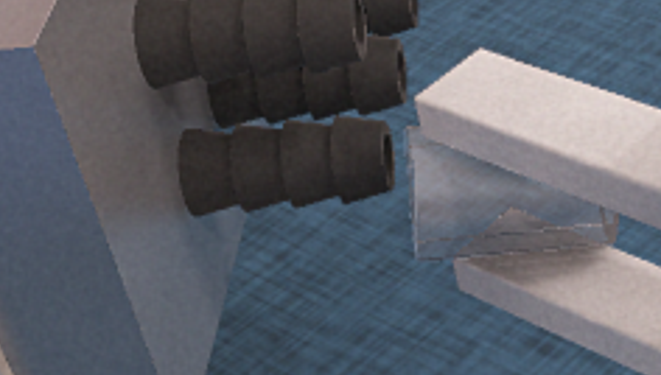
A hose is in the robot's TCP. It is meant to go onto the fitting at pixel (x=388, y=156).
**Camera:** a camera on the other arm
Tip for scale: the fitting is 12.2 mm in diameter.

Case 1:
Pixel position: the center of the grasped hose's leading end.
(411, 194)
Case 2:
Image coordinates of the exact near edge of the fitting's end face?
(382, 156)
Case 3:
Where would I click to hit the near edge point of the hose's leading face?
(414, 195)
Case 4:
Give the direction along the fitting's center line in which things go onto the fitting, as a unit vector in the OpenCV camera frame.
[-0.99, 0.07, 0.10]
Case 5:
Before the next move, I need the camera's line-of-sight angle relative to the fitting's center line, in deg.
80°
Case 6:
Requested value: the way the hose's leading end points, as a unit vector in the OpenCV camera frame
[-0.99, 0.10, -0.10]
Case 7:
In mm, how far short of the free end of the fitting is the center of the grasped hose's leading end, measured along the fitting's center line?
4.2 mm
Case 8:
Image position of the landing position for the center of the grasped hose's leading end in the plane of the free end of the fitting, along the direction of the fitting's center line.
(379, 197)
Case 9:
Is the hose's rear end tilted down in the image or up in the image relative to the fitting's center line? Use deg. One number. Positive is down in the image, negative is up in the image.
0
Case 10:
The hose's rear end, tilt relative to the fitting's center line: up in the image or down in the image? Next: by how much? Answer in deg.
0°
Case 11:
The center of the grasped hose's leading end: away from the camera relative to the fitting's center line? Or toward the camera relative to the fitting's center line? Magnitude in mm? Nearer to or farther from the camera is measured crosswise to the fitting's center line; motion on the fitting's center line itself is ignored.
toward, 9.2 mm
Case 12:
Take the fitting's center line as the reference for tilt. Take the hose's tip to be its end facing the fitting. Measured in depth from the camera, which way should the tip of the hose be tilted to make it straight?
Away from the camera
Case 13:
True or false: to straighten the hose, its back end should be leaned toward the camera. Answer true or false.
true
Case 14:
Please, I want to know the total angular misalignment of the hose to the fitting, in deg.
12°
